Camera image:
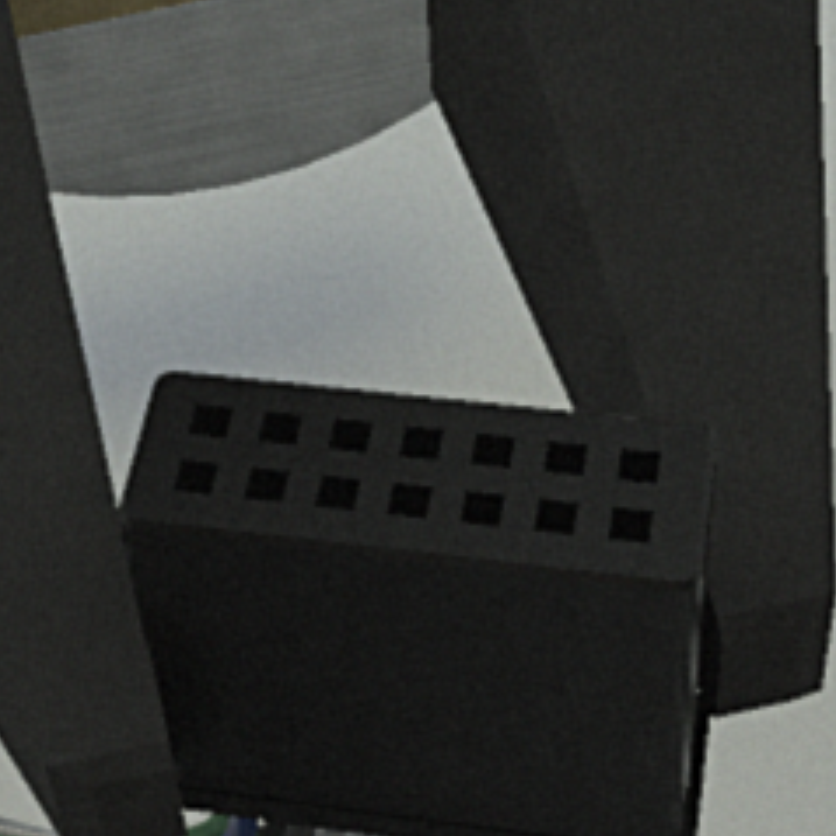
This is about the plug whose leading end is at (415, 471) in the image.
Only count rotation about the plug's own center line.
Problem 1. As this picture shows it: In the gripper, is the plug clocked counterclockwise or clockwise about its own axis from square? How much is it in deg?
Clockwise, 23°

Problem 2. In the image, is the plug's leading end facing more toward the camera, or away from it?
Toward
